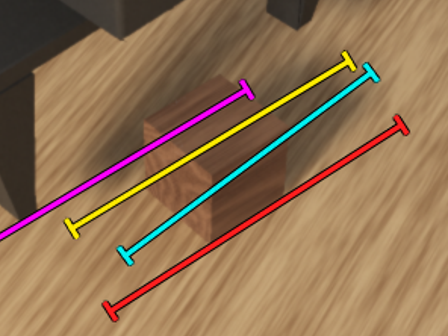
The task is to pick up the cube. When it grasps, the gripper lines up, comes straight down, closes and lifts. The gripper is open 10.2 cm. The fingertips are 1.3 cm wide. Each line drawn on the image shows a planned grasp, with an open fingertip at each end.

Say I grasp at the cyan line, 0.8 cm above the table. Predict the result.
It's held firmly, and lifts cleanly.
